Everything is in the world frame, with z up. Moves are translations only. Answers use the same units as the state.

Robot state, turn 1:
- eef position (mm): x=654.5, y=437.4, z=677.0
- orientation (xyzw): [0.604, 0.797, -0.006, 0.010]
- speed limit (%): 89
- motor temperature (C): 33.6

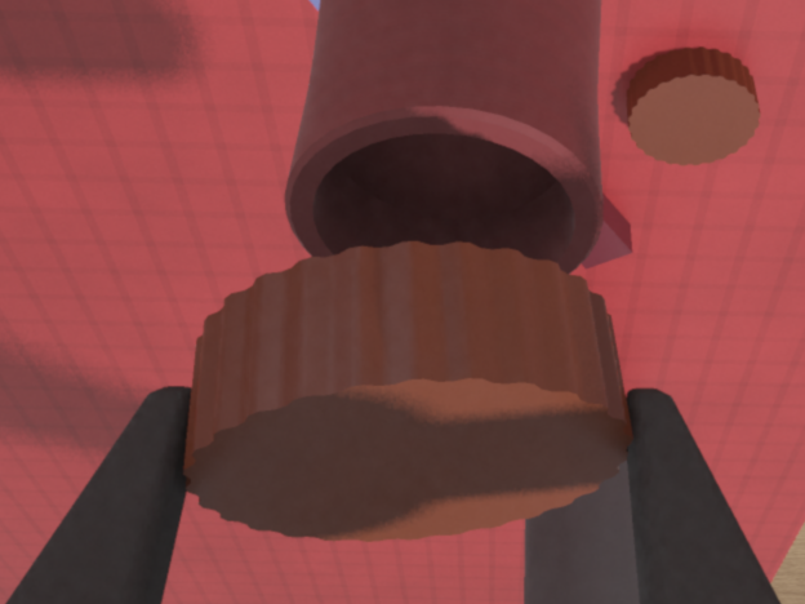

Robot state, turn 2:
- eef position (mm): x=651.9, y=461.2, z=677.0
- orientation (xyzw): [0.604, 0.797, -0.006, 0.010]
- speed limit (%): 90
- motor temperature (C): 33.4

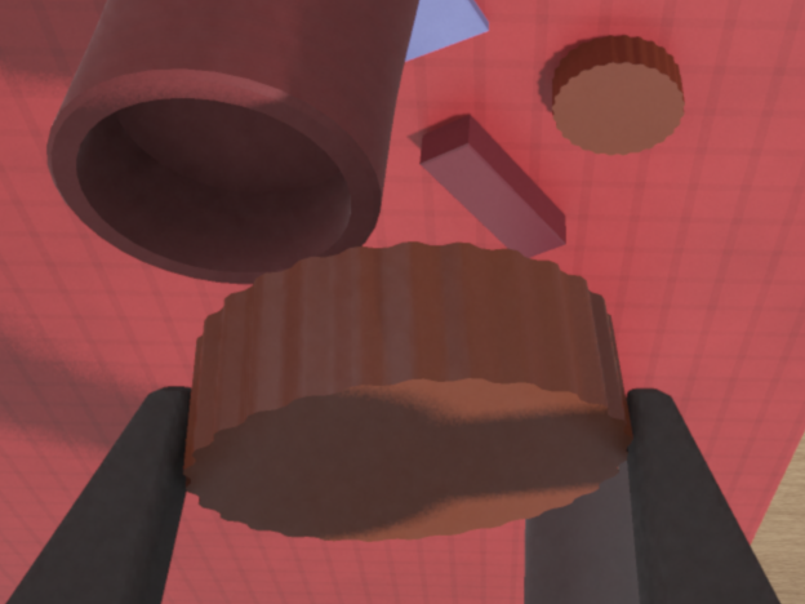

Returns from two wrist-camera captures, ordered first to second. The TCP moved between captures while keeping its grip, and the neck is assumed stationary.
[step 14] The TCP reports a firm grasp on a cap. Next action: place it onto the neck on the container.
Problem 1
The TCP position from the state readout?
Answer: x=651.9, y=461.2, z=677.0
